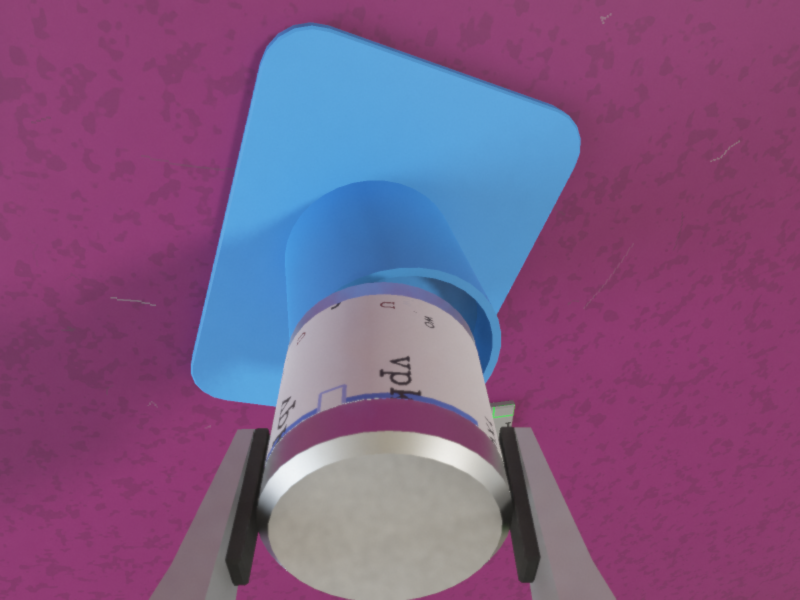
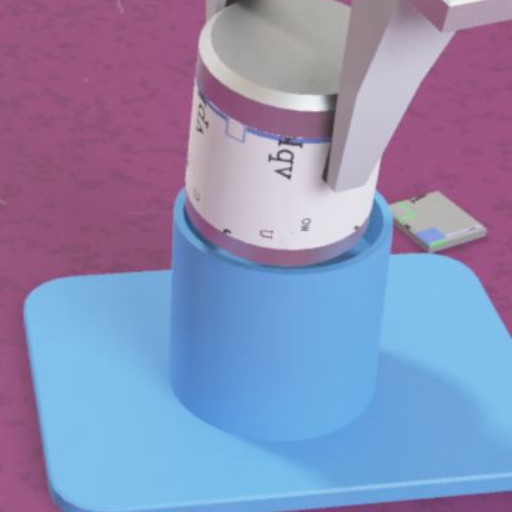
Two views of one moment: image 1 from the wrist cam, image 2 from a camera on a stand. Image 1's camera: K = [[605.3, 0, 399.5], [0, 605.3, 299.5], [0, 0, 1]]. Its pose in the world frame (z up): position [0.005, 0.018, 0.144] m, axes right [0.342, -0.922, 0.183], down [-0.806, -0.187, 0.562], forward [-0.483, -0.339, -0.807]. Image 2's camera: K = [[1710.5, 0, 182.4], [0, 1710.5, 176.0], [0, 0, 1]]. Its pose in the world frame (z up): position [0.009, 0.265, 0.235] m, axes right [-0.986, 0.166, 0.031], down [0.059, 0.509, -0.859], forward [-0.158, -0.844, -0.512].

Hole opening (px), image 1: (398, 358)
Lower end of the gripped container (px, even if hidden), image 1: (382, 356)
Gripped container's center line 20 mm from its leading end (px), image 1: (383, 427)
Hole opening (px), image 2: (283, 213)
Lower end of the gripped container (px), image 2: (275, 210)
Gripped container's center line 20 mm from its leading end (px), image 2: (286, 133)
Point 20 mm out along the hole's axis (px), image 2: (289, 129)
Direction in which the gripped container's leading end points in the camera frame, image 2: [-0.07, 0.77, 0.63]
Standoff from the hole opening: 4.3 mm
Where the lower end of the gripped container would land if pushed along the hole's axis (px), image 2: (274, 228)
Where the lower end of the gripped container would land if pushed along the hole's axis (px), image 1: (378, 343)
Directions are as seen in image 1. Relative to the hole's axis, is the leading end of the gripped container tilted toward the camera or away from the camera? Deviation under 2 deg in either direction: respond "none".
Away
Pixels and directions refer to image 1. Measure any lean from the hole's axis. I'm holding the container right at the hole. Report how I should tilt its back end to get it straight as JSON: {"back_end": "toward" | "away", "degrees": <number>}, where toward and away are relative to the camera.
{"back_end": "away", "degrees": 4}
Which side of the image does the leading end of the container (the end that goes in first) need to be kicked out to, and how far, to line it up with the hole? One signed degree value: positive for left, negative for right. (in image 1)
8°
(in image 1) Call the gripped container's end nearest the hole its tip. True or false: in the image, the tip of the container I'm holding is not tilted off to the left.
True
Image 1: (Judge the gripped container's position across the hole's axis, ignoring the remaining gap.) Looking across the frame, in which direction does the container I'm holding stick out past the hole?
To the left.
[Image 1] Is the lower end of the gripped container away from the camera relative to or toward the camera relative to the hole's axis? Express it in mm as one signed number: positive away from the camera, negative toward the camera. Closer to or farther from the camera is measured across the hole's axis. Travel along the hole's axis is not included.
-5.5
